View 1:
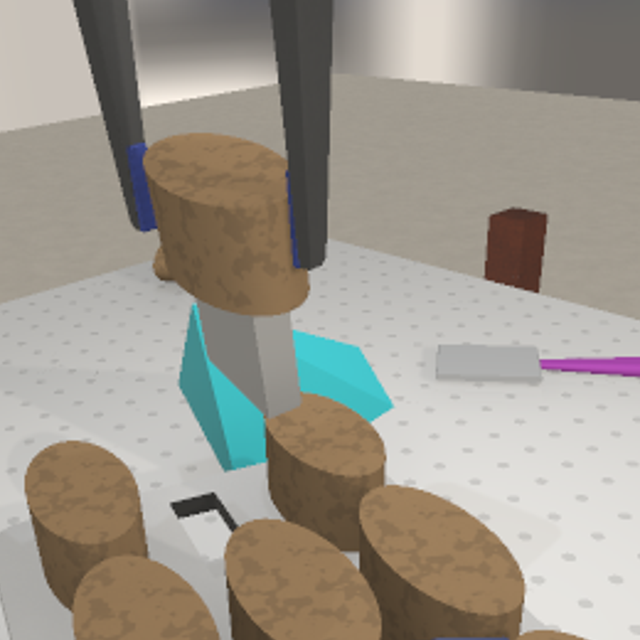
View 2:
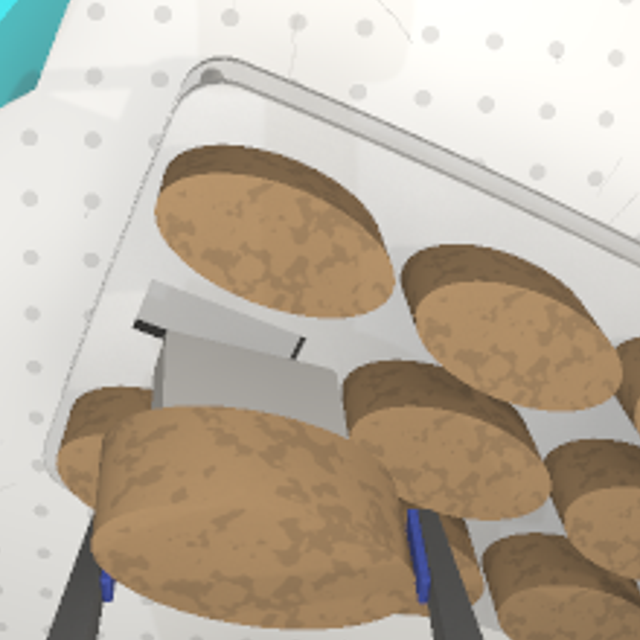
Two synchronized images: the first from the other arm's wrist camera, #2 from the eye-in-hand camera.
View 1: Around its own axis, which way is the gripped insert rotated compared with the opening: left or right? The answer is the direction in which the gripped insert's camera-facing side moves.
right

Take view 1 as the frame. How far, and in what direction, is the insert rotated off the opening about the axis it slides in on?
5 degrees counterclockwise

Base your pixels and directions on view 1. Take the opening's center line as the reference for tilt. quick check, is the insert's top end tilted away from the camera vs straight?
no

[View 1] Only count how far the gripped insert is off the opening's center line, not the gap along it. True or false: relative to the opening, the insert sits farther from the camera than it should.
True

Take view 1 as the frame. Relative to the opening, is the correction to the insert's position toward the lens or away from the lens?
Toward the lens

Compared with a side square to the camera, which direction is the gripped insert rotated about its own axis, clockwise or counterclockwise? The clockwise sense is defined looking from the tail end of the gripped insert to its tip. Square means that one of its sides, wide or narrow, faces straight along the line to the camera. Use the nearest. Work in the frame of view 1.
counterclockwise

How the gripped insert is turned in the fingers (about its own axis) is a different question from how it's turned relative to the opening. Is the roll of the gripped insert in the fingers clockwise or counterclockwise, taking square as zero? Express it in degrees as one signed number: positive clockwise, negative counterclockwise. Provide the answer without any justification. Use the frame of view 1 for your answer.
18

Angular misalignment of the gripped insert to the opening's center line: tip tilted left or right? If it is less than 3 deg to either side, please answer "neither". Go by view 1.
right

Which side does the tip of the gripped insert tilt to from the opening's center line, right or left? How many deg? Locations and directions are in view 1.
right, 5 deg

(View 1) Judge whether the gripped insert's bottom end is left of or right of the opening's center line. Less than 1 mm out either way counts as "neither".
right

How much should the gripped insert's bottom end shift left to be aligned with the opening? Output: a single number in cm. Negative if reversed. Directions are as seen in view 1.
1.2
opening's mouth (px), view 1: x=214, y=532
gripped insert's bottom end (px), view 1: x=253, y=382
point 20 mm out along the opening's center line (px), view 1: x=206, y=458
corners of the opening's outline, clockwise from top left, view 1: x=169, y=503, x=214, y=492, x=264, y=563, x=214, y=578
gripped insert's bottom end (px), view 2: x=245, y=366
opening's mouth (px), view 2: x=219, y=333
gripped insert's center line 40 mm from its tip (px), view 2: x=256, y=535
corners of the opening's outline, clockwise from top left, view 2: x=152, y=278, x=306, y=338, x=283, y=384, x=131, y=328
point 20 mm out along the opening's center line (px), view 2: x=216, y=378
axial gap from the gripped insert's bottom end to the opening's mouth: 3.6 cm
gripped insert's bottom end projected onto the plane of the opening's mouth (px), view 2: x=245, y=285
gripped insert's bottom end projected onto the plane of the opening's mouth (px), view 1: x=262, y=521

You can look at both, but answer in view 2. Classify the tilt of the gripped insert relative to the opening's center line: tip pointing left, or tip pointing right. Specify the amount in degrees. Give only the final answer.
left, 3 deg

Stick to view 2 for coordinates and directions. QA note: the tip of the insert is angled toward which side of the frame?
Left

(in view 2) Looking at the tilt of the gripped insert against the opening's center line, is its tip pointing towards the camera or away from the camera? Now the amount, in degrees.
towards, 9 deg

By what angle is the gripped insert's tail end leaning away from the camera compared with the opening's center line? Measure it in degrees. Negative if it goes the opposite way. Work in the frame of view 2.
9
